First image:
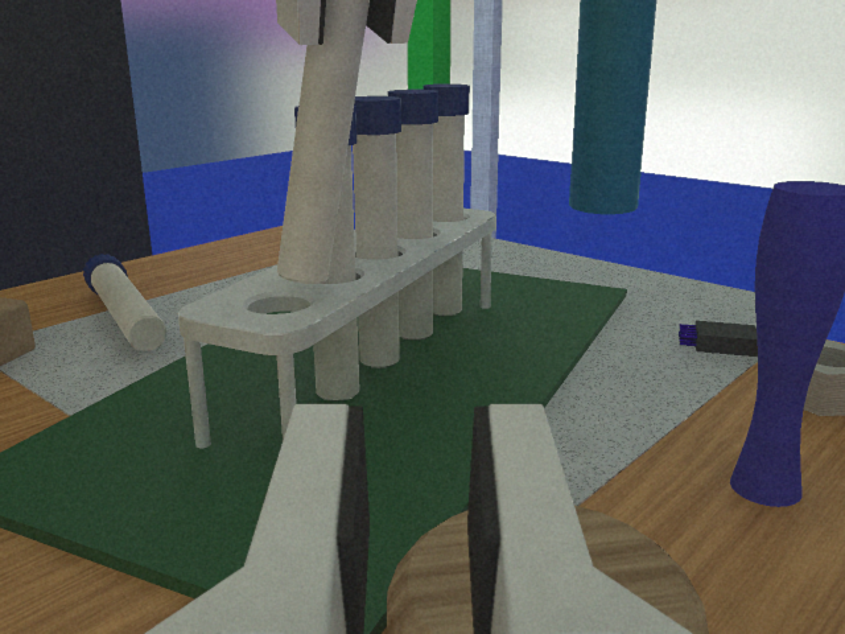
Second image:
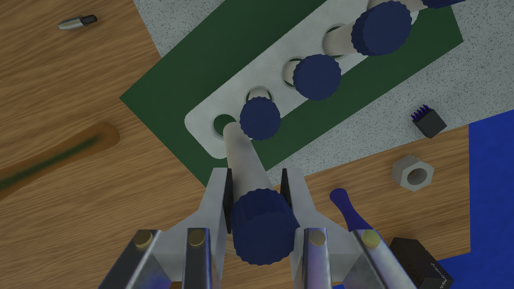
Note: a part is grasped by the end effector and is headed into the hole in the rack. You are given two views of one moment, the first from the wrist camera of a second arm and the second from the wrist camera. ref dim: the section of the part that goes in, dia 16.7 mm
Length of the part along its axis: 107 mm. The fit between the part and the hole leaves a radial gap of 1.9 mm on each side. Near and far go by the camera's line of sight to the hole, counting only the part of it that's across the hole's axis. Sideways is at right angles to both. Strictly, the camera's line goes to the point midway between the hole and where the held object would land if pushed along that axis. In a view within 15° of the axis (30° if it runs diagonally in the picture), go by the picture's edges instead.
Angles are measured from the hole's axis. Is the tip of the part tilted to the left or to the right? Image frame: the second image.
The tip is tilted to the left.
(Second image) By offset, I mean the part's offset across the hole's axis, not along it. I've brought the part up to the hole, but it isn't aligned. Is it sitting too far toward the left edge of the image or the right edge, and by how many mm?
The right edge, 8 mm
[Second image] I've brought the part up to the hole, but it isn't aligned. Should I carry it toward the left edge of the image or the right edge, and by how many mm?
The left edge, 8 mm
